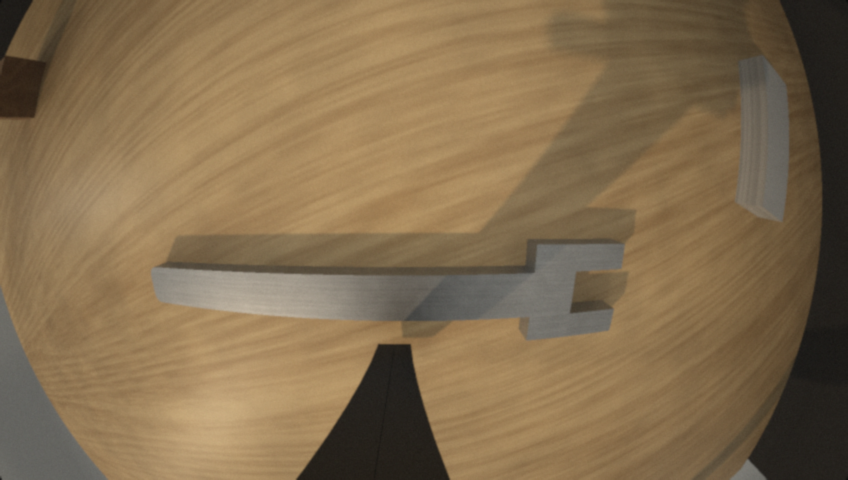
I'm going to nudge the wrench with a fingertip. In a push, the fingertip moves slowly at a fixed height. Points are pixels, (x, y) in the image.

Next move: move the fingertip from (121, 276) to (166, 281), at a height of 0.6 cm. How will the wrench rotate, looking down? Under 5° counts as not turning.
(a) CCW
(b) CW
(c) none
c
